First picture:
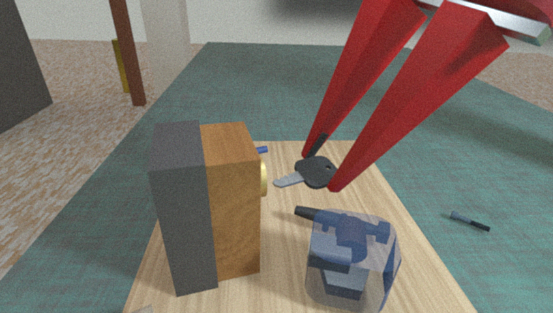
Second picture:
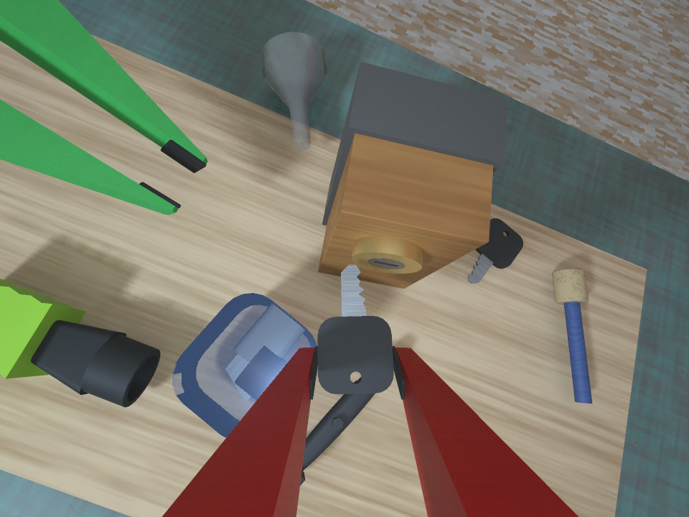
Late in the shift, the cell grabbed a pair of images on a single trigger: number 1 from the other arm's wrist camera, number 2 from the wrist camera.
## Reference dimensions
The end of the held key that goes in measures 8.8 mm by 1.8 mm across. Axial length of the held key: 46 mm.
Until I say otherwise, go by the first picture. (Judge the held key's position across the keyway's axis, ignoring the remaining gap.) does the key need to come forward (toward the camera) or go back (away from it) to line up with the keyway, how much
back, 12.1 mm
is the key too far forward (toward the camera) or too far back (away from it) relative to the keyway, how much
too far forward, 12.1 mm
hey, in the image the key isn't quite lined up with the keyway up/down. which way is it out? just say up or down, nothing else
down
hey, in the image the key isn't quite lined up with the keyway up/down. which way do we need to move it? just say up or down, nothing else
up
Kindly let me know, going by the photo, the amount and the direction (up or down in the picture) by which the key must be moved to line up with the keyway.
Up, 6.1 mm
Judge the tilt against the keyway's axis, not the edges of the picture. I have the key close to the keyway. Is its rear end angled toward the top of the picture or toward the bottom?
Top
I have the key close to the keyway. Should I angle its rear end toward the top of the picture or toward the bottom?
Bottom
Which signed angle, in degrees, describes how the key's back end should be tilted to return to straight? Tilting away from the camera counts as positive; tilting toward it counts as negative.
-8°
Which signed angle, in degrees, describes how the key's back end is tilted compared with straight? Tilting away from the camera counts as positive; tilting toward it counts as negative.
+8°
